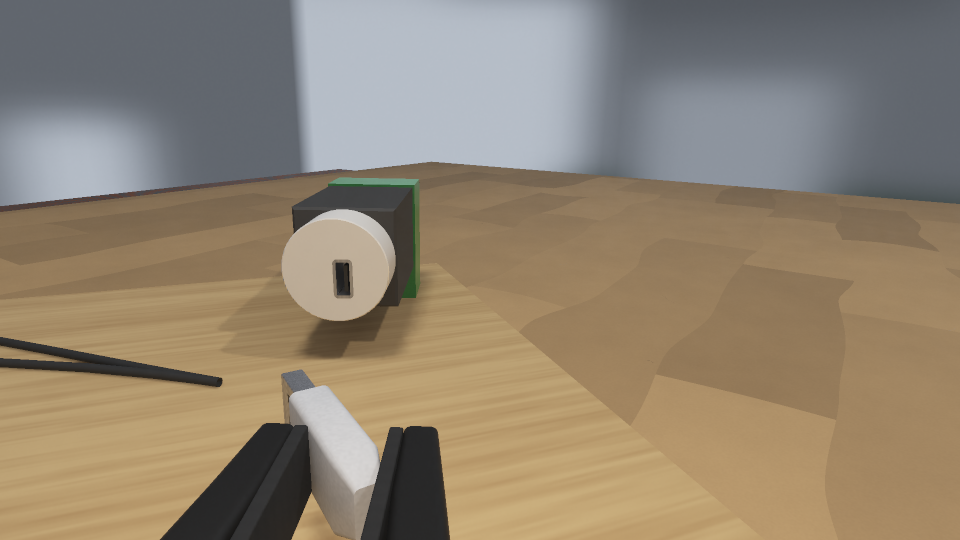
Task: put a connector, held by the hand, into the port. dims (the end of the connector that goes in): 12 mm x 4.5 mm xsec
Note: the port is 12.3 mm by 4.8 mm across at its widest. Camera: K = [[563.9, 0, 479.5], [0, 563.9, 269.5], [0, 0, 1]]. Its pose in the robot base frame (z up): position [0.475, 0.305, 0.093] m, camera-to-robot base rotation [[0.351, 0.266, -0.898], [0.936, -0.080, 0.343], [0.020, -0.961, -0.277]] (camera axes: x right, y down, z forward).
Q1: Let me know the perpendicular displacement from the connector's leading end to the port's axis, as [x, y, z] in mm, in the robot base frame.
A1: [-2.8, -7.8, 0.0]
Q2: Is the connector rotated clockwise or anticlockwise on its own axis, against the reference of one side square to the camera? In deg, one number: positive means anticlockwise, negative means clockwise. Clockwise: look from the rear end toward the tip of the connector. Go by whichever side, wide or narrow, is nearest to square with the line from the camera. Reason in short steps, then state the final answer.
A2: Across its tip, its midline runs from [282, 399] to [303, 394]
Square to the camera, that would run from [283, 403] to [302, 390]
So it's rolled about 25° clockwise
Answer: -25
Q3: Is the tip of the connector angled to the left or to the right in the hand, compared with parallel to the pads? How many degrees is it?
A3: left, 33 deg
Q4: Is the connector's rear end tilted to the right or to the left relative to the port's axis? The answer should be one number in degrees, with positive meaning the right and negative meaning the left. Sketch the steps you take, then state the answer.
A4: Tip at [293, 396]
30 mm back along its center line: [343, 471]
If it were straight, that would be at [236, 488]
The difference has a component of 97.8 px to the right
At about 6.06 px/mm, that's 97.8 / 6.06 = 16.1 mm
Its rear end leans asin(16.1 / 30) = 32° that way, so its tip points to the left
Answer: 32
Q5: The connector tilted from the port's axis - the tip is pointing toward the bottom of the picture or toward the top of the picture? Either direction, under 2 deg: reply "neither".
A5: neither
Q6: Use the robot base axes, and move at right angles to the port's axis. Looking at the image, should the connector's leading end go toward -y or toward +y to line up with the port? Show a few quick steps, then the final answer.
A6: Move to the right ≈ -8.3 mm, along [0.34, 0.94, 0.02]
Move toward the bottom of the picture ≈ -0.1 mm, along [0.01, 0.02, -1.00]
y: -8.3 × 0.94 + -0.1 × 0.02 = -7.8 mm
Answer: -y
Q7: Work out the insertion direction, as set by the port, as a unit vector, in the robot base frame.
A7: [-0.94, 0.34, 0.00]
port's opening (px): [342, 279]
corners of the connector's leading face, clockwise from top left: [280, 373], [302, 368], [305, 418], [284, 424]
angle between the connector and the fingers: 33 deg
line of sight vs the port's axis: 21 deg
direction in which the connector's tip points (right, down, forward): [-0.55, -0.24, 0.80]
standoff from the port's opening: 84.8 mm
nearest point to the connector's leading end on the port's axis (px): [253, 396]
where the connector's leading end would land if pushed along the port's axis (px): [366, 279]
